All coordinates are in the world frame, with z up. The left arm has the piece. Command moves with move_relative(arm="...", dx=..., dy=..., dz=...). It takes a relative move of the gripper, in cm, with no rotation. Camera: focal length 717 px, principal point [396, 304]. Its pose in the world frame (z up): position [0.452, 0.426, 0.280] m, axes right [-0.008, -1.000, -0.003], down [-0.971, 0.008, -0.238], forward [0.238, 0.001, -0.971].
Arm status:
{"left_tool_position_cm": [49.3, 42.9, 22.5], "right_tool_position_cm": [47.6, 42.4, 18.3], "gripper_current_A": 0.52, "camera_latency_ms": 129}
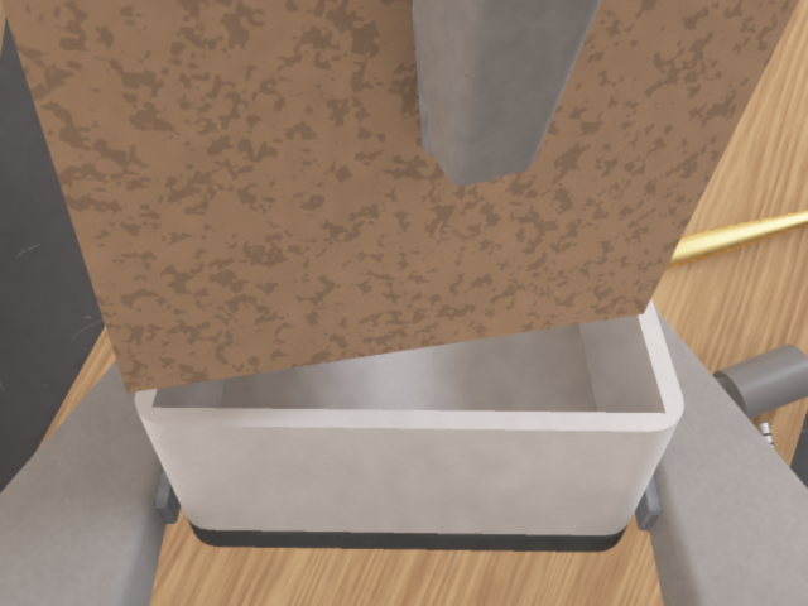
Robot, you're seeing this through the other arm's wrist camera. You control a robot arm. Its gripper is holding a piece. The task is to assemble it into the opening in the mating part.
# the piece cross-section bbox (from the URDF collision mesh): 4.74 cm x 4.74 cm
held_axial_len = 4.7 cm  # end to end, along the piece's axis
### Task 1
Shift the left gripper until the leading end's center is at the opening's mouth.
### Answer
move_relative(arm="left", dx=-0.4, dy=-0.7, dz=-0.6)
